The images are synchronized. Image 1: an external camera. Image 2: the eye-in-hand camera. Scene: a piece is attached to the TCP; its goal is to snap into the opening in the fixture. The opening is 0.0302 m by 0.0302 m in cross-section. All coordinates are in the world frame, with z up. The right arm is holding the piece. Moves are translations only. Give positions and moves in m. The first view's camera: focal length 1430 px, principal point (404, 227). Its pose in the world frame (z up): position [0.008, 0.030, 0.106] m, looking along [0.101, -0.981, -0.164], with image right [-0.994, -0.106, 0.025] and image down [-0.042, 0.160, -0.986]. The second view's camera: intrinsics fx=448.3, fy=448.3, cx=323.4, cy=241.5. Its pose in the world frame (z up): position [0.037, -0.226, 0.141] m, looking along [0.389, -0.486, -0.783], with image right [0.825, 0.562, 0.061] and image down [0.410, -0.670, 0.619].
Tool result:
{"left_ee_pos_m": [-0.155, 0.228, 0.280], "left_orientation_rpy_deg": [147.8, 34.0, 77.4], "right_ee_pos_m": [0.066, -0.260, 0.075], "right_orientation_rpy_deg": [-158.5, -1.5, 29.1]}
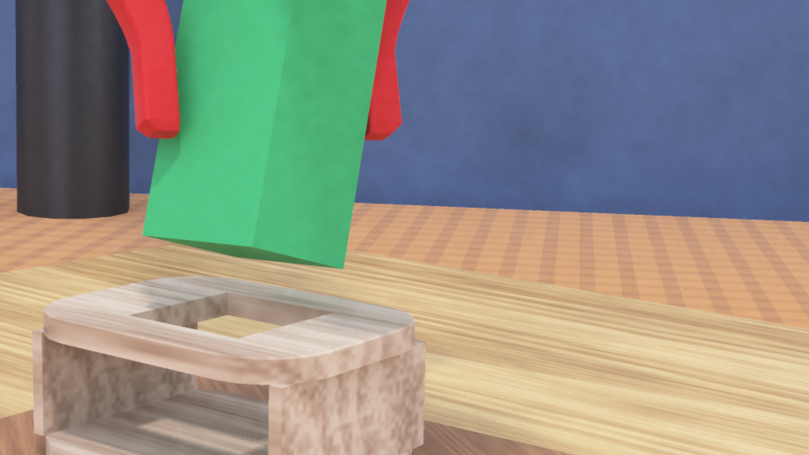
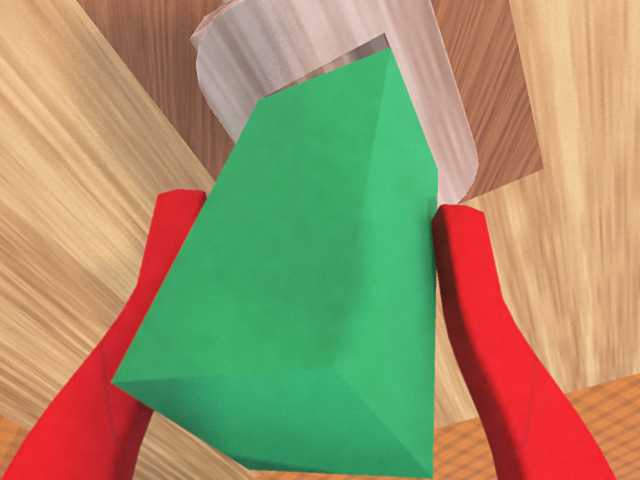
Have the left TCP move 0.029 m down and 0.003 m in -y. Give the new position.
[-0.155, 0.225, 0.251]
